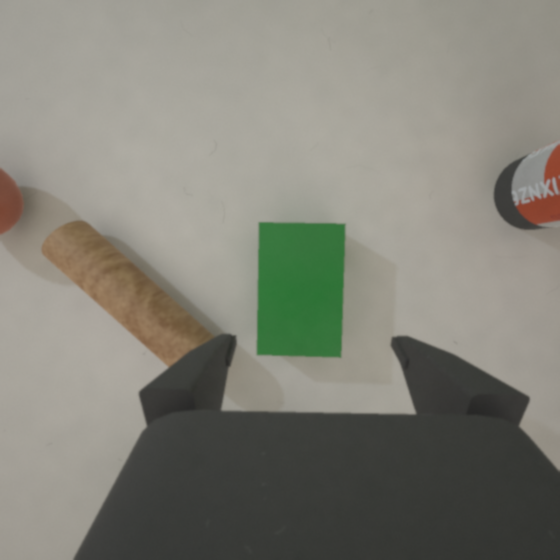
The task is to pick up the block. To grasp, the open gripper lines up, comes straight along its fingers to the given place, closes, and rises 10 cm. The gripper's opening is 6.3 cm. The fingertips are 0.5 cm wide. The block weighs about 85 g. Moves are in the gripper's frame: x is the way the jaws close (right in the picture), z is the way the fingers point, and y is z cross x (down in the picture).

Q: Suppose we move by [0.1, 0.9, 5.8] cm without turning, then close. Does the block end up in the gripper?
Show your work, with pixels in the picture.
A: Open fingertips: [255, 297] and [359, 297]
Their height above the table: 1.1 cm
Way in: clear.
The fingers overlap it by 1.8 cm from their tips.
Width at the pads: 4.7 cm
Once gripped, the pads press on it head-on.
Weight: about 85 g
Center of mass: [299, 288]
The pads can hold that.
Answer: Yes
